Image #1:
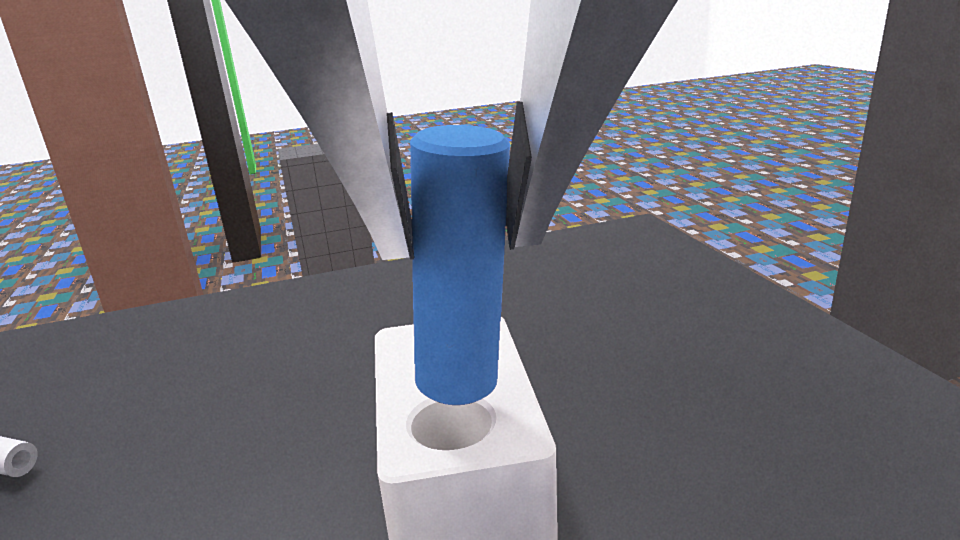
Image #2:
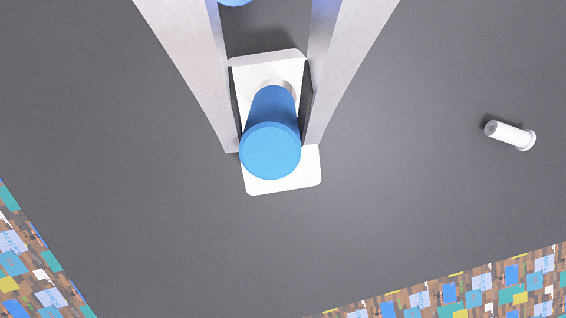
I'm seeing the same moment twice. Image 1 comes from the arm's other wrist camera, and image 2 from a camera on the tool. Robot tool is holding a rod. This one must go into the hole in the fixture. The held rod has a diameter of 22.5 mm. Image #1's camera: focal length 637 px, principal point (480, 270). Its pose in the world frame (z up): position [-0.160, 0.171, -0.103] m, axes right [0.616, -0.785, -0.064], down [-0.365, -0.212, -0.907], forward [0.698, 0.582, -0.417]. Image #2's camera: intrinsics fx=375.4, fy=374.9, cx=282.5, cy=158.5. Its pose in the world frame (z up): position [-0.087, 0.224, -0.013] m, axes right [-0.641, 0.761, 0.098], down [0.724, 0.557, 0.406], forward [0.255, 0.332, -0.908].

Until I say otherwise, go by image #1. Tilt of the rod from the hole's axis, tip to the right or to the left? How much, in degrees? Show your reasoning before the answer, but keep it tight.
Tip at (456, 382)
50 mm back along its center line: (459, 210)
If it were straight, that would be at (439, 208)
The difference has a component of 19.2 px to the right
At about 4.21 px/mm, that's 19.2 / 4.21 = 4.6 mm
Its back end leans asin(4.6 / 50) = 5° that way, so its tip points to the left
Answer: Left, 5 deg
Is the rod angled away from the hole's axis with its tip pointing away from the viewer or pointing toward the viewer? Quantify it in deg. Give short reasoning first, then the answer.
If it were straight, the rod would be seen about 56° from end-on
It's seen about 54° from end-on
Its back end leans 56 - 54 = 2° toward the viewer, so its tip points away from the viewer
Answer: Away, 2 deg
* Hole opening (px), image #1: (451, 419)
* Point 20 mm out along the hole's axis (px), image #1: (444, 358)
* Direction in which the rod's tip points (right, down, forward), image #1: [-0.03, 0.90, 0.44]
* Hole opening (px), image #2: (276, 99)
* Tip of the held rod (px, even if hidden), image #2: (273, 105)
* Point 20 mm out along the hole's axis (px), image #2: (279, 109)
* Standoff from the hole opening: 12.1 mm
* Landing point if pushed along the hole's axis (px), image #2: (271, 99)
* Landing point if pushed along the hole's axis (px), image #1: (459, 418)
